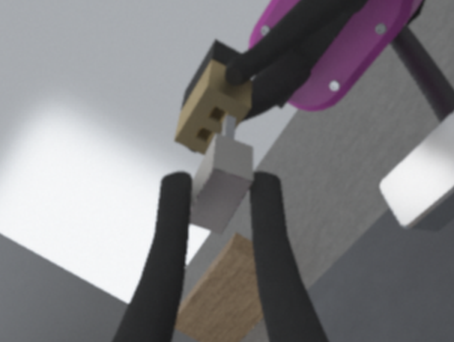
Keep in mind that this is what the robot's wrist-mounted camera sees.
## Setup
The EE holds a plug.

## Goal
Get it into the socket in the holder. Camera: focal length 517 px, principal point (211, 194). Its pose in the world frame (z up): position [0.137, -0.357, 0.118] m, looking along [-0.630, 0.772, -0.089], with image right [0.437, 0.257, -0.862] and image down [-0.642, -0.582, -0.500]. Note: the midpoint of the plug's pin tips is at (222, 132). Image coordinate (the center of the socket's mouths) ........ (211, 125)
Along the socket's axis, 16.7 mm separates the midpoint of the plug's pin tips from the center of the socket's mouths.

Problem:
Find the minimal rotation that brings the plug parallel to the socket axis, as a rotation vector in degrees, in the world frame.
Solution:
[0, 0, -2]
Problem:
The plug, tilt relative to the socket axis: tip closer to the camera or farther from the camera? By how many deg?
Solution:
farther, 1.5°
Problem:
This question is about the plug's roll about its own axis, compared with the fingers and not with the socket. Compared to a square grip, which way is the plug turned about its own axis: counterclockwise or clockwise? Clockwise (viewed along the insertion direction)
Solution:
clockwise
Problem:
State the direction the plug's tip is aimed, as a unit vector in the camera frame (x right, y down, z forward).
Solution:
[0.06, -0.65, 0.76]
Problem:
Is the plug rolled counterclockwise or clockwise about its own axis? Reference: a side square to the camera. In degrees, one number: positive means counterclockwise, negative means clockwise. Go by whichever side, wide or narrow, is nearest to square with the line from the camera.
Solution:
-18.8
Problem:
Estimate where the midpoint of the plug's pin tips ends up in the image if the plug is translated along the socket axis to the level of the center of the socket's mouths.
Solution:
(226, 97)
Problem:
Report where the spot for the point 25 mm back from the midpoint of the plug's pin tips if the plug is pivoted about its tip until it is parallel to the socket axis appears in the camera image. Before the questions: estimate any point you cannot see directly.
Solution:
(215, 200)
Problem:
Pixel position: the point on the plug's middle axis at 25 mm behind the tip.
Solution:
(217, 198)
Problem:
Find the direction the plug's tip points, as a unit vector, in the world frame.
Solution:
[-0.03, 0.98, 0.20]
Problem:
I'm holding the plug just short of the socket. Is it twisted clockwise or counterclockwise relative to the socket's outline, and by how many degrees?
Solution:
Counterclockwise, 6.3 degrees.
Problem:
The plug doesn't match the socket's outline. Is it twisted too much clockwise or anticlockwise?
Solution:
anticlockwise
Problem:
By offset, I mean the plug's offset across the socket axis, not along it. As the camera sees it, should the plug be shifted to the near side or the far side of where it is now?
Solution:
the far side
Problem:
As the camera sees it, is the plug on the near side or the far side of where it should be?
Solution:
the near side
